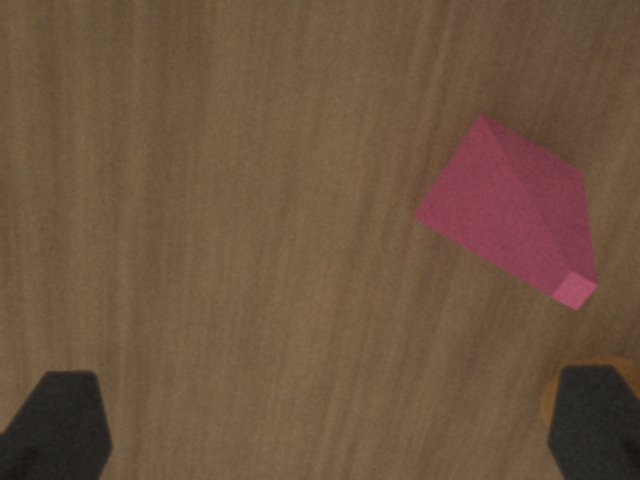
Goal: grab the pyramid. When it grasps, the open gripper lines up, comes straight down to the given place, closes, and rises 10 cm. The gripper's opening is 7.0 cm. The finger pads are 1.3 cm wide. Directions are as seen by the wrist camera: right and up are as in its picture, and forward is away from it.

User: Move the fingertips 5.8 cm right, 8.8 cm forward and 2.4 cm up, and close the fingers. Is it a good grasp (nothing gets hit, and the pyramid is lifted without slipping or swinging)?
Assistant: Yes.

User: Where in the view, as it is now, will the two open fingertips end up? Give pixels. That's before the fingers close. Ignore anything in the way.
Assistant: (398, 250) and (622, 247)

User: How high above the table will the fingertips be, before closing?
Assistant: 4.4 cm
